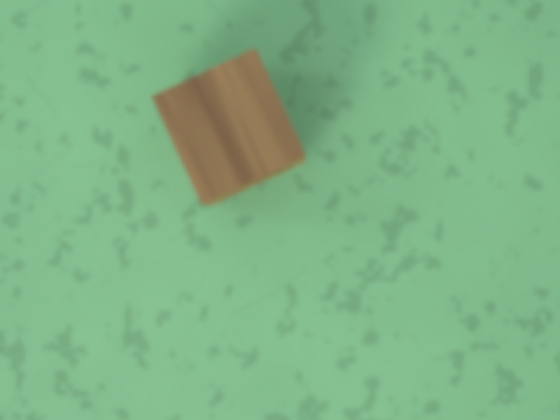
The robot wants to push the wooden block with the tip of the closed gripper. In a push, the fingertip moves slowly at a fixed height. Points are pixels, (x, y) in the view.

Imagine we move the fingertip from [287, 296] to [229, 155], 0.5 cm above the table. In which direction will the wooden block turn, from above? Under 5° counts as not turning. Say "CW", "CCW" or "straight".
CW
